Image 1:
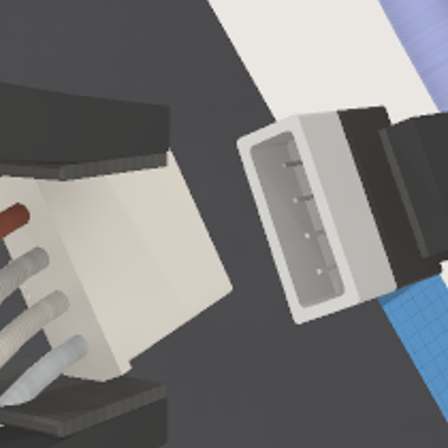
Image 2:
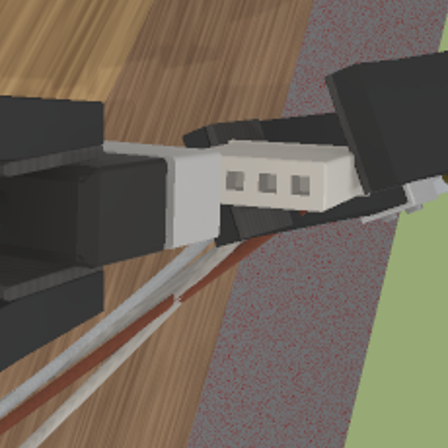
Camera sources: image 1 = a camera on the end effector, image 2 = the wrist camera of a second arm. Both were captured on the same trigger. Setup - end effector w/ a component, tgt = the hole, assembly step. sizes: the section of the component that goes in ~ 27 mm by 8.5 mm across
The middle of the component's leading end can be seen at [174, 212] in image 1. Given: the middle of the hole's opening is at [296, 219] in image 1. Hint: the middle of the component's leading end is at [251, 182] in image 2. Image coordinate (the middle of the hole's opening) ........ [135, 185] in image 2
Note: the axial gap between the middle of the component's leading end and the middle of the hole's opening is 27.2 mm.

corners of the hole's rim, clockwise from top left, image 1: [248, 147], [291, 128], [346, 294], [301, 309]
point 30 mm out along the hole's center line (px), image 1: [181, 245]
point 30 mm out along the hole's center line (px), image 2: [235, 168]
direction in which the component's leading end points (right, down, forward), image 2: [-0.34, -0.05, -0.94]
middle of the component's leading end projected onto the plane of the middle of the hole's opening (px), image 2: [161, 198]
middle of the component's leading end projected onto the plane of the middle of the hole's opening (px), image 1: [278, 192]
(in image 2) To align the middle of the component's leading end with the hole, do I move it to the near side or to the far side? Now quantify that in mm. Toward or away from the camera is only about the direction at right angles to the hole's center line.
far side, 5 mm
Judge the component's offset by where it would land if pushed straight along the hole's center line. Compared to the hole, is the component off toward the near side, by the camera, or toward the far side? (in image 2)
Toward the near side, 5 mm.
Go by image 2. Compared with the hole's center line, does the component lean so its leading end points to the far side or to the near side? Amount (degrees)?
near side, 11 deg
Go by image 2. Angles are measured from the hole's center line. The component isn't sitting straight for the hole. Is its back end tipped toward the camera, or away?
Away
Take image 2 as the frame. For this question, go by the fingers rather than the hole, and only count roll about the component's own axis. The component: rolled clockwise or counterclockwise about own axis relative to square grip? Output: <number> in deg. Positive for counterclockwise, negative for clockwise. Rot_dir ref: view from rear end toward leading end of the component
+23
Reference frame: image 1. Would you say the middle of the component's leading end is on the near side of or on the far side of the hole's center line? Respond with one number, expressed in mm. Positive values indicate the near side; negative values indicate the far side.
-2
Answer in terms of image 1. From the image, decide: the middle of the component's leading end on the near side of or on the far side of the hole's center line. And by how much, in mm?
far side, 2 mm
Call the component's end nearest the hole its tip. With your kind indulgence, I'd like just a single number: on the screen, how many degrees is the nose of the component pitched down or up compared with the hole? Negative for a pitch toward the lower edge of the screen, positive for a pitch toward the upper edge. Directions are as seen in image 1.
+11°
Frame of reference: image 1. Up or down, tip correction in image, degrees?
Down 11°
